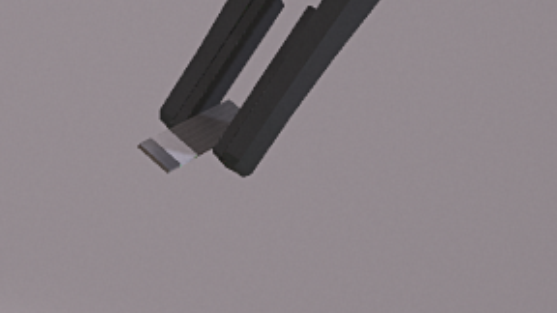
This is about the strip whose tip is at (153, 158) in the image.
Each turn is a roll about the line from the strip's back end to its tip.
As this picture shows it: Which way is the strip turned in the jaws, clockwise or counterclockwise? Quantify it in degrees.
9 degrees clockwise
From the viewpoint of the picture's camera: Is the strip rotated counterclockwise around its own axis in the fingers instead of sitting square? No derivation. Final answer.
no
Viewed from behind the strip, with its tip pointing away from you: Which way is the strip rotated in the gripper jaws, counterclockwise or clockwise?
counterclockwise
